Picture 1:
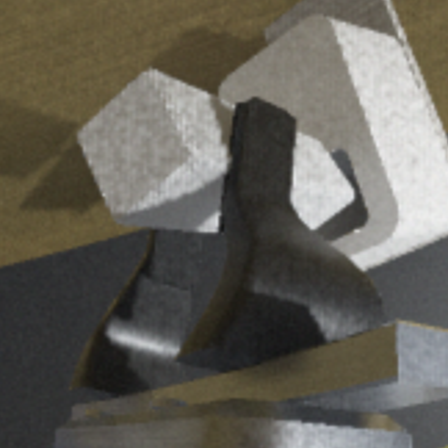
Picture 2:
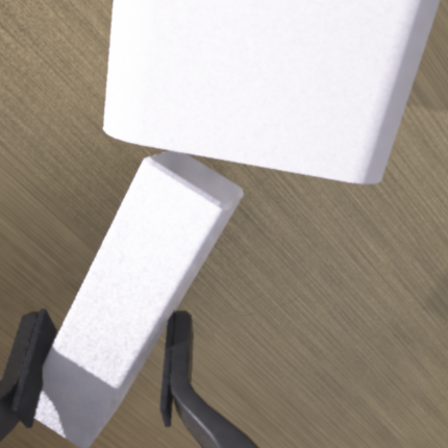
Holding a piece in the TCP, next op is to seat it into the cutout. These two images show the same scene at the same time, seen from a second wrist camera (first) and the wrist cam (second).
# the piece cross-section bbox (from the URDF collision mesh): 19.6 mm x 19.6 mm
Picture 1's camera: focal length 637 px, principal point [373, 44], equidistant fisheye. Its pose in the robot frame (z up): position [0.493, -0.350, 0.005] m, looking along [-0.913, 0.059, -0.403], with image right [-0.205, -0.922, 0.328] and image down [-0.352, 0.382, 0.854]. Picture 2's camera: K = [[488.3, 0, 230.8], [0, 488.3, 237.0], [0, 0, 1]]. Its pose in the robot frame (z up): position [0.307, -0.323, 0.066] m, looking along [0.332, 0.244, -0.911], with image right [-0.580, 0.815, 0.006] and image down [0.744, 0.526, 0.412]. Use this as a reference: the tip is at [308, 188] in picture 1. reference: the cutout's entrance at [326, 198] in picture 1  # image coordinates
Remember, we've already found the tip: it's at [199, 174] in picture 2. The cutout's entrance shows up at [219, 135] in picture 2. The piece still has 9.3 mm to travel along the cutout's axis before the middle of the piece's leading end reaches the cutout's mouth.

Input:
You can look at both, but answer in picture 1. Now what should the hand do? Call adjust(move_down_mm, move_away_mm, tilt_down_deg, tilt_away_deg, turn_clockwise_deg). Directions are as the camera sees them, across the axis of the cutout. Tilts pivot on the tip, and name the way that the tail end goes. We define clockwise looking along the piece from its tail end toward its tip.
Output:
adjust(2.8, 1.8, 5, 18, 15)
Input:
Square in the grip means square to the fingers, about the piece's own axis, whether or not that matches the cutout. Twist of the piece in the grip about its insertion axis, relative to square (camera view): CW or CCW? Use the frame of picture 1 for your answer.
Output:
CCW
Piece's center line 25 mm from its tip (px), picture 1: [264, 178]
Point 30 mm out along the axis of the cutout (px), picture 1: [246, 202]
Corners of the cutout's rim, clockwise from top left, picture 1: [287, 176], [343, 145], [370, 222], [310, 250]
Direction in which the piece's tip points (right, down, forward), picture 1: [0.30, 0.30, 0.91]
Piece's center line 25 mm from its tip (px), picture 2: [149, 266]
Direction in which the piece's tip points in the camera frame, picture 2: [0.48, -0.80, -0.35]
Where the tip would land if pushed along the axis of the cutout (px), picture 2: [206, 131]
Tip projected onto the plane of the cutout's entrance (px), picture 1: [331, 188]
